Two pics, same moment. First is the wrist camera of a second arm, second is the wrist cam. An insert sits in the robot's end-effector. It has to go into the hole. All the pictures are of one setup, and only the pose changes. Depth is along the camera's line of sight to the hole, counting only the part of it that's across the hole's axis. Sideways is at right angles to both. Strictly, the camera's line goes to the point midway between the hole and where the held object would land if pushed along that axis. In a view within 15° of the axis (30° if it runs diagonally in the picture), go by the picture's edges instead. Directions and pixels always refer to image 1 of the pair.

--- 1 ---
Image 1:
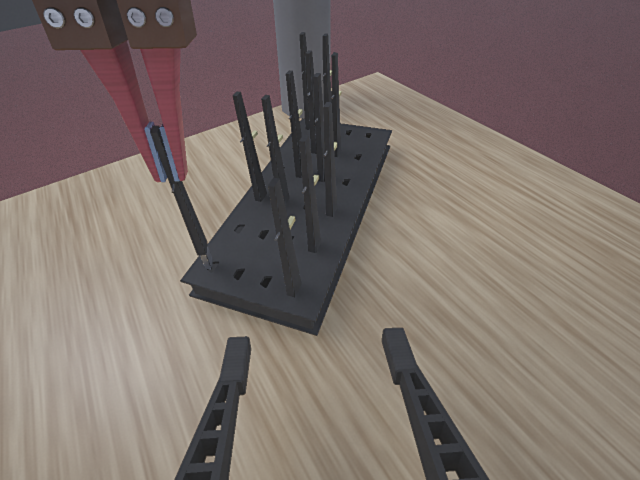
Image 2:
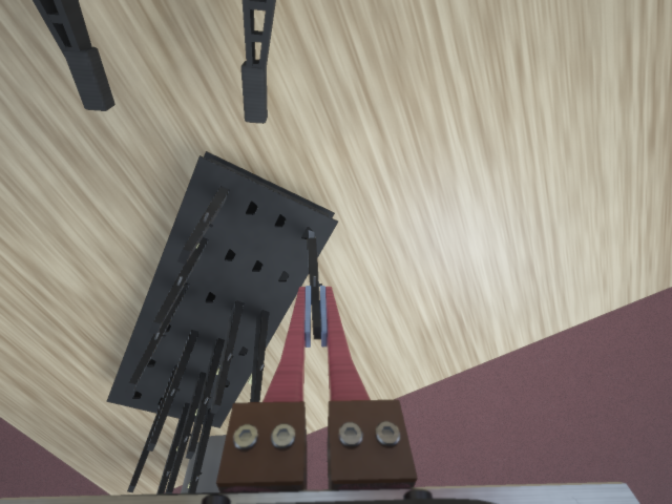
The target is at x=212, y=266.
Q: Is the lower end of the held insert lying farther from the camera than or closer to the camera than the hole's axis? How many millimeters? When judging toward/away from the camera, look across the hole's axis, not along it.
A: 2.0 mm farther
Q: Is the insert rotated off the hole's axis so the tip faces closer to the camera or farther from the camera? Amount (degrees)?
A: 3° farther
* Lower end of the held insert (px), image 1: x=208, y=264

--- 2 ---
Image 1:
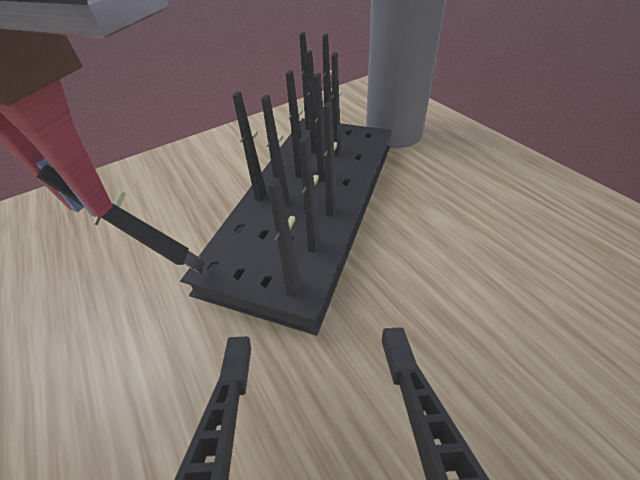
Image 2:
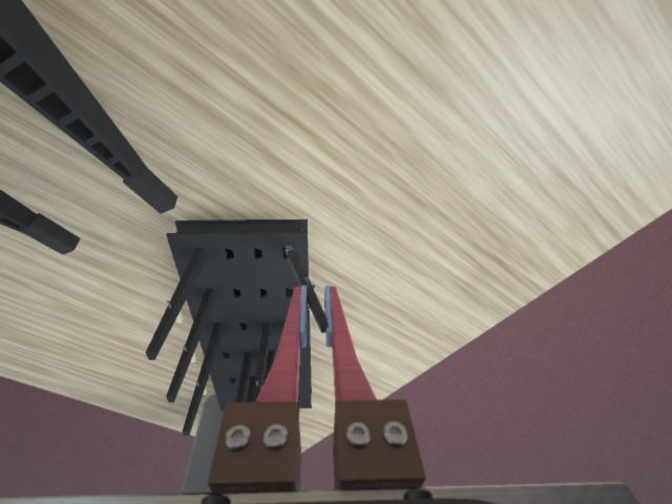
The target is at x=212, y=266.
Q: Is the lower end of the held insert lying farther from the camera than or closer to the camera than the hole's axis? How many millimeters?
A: 1.6 mm closer
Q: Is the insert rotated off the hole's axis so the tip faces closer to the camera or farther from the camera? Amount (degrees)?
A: 2° farther
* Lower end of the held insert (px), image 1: x=200, y=267

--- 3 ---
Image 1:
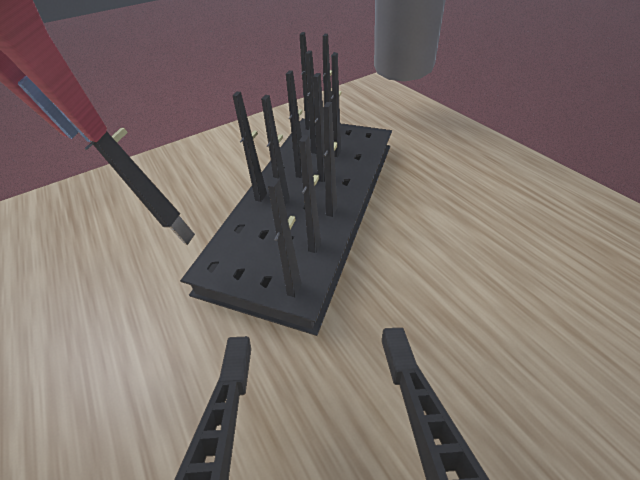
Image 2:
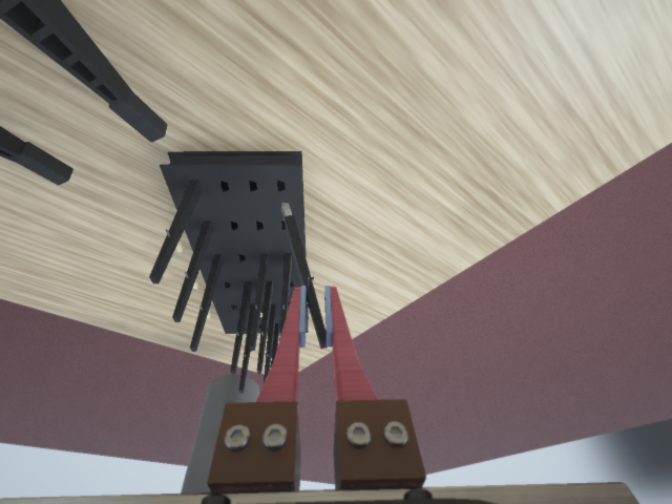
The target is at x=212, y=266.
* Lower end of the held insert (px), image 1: x=188, y=239
